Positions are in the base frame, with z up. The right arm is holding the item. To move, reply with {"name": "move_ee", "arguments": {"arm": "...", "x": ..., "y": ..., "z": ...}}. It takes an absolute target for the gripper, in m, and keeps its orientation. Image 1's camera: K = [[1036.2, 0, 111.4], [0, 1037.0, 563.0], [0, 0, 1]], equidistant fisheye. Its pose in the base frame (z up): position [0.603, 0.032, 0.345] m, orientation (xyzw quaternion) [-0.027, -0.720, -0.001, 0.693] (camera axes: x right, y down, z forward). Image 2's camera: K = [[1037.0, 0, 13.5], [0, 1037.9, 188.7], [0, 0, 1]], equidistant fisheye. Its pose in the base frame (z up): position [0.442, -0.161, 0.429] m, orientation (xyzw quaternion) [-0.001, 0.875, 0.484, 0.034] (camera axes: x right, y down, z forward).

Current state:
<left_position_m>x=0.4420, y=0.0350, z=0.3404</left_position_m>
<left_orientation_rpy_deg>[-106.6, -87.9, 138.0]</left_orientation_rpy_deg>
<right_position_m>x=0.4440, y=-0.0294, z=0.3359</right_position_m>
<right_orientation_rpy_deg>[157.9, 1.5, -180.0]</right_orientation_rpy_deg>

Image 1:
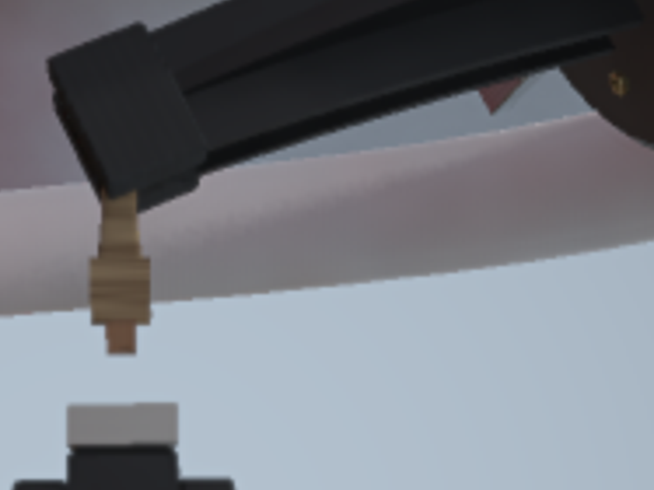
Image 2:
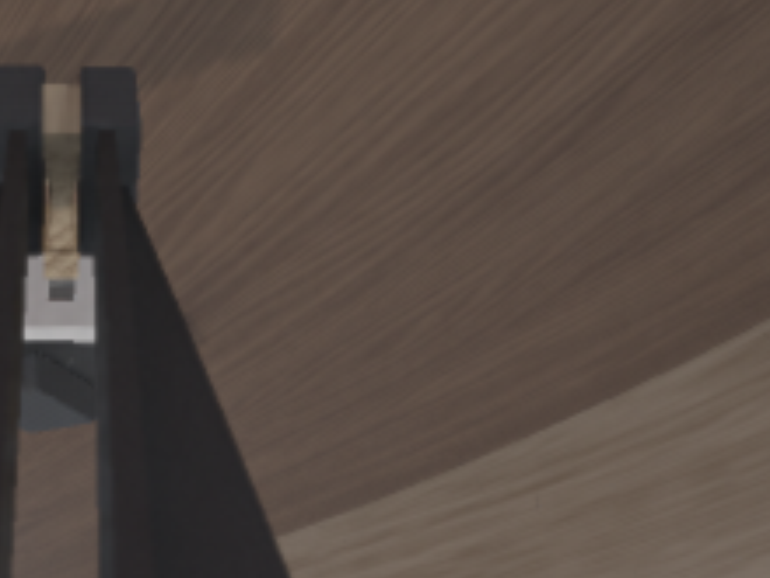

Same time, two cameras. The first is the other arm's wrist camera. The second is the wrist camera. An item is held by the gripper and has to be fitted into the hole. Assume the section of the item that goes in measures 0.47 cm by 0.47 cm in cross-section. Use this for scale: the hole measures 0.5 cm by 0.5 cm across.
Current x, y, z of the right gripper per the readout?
x=0.4440, y=-0.0294, z=0.3359

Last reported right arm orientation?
[157.9, 1.5, -180.0]

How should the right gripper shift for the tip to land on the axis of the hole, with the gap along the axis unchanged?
{"name": "move_ee", "arguments": {"arm": "right", "x": 0.4439, "y": -0.0294, "z": 0.3359}}
